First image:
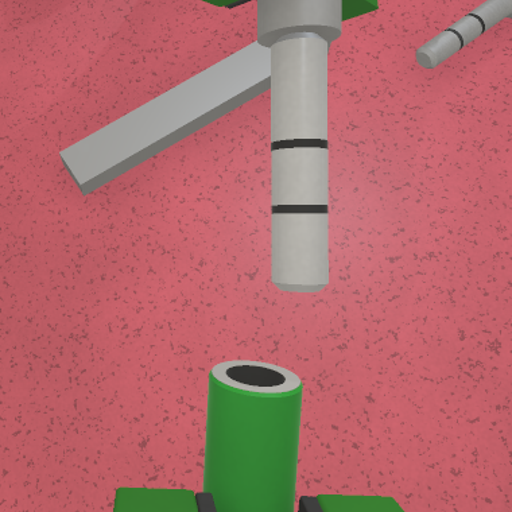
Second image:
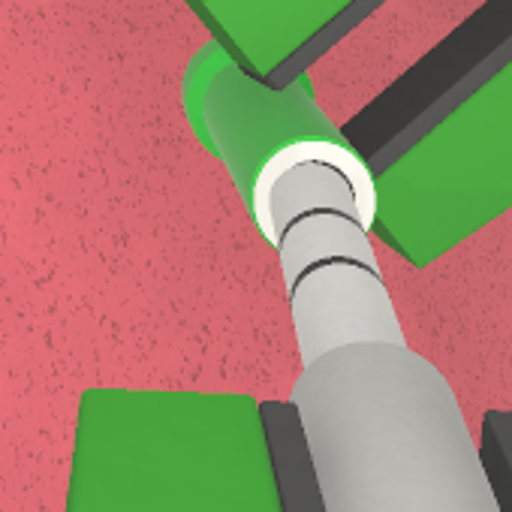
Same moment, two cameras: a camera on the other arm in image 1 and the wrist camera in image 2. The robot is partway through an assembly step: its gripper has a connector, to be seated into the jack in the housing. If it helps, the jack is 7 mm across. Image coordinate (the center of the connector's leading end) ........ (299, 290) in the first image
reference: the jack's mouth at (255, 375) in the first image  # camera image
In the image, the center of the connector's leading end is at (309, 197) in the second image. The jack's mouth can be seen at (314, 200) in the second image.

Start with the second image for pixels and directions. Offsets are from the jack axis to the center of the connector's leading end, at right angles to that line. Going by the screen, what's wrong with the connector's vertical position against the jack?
It's high
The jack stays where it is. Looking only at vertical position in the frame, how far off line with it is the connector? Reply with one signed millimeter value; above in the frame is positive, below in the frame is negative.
+4 mm
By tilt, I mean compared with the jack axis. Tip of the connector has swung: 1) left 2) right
2
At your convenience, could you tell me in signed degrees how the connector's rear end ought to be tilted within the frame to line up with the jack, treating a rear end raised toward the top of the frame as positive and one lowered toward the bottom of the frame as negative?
+6°
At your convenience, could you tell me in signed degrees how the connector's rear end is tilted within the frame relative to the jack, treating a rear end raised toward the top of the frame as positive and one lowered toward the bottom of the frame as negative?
-6°
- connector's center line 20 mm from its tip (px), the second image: (346, 329)
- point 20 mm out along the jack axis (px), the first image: (265, 210)
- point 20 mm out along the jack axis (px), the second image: (373, 290)
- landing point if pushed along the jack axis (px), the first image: (293, 378)
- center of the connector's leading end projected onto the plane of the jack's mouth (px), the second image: (283, 157)
